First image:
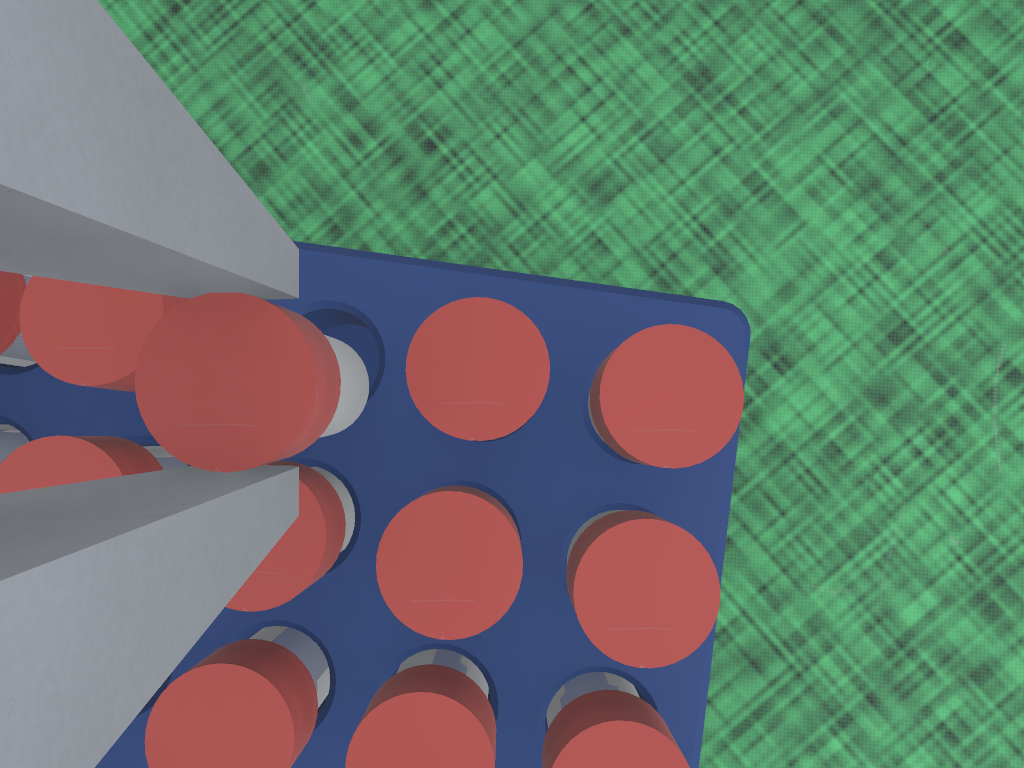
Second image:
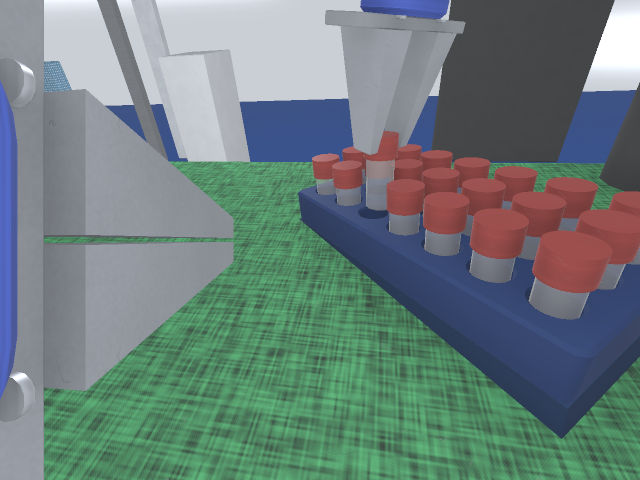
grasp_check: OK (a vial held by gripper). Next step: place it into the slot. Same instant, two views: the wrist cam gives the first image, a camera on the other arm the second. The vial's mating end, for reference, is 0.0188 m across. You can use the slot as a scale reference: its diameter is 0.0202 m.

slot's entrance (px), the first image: (325, 359)
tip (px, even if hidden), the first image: (320, 386)
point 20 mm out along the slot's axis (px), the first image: (298, 347)
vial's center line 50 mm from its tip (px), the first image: (226, 381)
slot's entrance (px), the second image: (373, 211)
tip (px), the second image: (379, 206)
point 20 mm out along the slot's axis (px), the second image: (373, 185)
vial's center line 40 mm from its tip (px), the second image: (380, 150)
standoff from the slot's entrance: 3 mm
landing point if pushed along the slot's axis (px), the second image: (379, 209)
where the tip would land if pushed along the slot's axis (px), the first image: (323, 387)
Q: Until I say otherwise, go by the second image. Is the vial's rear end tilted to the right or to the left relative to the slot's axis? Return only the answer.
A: right
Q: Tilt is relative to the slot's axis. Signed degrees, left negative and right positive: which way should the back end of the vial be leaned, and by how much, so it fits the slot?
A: -2°
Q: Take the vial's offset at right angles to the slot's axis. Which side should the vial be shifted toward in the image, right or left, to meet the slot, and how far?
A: Left, 4 mm
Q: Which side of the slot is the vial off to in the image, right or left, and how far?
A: Right, 4 mm
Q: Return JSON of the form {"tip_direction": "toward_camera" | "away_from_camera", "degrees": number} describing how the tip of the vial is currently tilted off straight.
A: {"tip_direction": "toward_camera", "degrees": 2}
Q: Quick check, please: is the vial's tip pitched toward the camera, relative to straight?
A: Yes
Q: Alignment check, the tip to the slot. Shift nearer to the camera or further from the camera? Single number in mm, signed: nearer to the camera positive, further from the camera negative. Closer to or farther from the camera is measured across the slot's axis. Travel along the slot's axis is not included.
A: +4
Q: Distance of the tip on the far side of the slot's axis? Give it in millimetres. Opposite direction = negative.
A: +4
